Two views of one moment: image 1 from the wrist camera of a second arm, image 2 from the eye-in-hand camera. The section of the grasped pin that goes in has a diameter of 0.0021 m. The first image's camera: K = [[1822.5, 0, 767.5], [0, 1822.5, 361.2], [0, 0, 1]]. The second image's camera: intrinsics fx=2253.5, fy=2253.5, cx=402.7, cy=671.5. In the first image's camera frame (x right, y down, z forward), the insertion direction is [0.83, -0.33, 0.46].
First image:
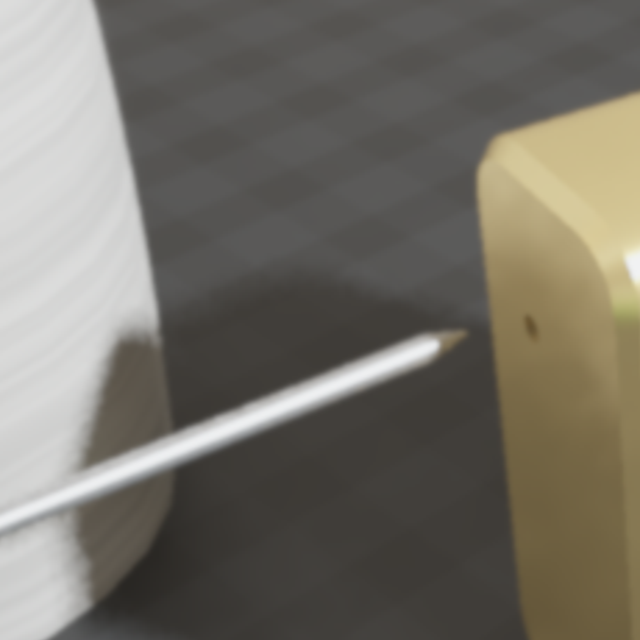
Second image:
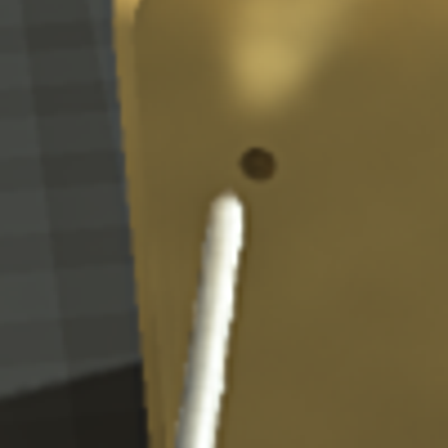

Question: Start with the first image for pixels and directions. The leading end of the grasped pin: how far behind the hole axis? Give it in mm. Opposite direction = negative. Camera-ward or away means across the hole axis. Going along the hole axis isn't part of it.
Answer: 1

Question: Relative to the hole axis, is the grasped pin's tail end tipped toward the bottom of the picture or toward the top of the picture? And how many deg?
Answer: 2 degrees down

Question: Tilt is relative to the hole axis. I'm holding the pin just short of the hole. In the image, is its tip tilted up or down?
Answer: Up

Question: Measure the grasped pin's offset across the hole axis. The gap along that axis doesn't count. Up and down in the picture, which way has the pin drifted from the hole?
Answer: Up

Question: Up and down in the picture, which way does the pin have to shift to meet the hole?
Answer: Down
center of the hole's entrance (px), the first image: (531, 328)
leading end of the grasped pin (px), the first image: (465, 332)
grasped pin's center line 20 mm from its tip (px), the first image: (230, 428)
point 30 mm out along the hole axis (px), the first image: (172, 458)
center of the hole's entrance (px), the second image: (258, 165)
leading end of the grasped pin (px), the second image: (229, 188)
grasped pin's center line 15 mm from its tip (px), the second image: (212, 309)
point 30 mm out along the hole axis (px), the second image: (207, 405)
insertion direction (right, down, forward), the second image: [0.05, -0.63, 0.78]
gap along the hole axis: 5 mm
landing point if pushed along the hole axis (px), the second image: (237, 152)
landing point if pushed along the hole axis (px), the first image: (523, 312)
